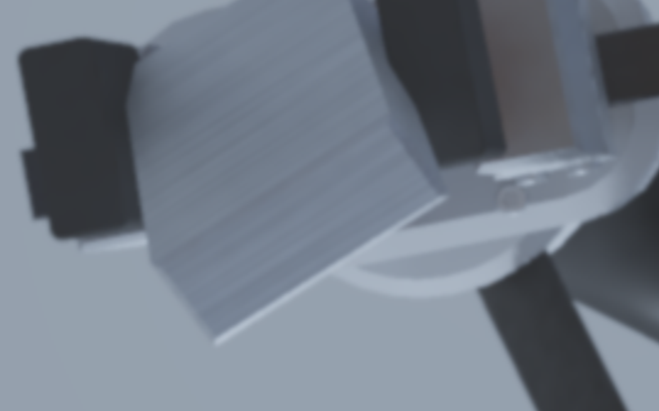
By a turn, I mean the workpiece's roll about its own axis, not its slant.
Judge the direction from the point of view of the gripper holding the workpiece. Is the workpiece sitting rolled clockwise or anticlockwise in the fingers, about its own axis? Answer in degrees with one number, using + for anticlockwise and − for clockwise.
-18.4

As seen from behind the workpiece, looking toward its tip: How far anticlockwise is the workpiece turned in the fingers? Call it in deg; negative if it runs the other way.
-18.4

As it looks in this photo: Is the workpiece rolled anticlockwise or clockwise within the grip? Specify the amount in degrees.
anticlockwise, 18.4°

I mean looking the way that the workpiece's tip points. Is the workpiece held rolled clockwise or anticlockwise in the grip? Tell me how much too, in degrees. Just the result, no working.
clockwise, 18.4°
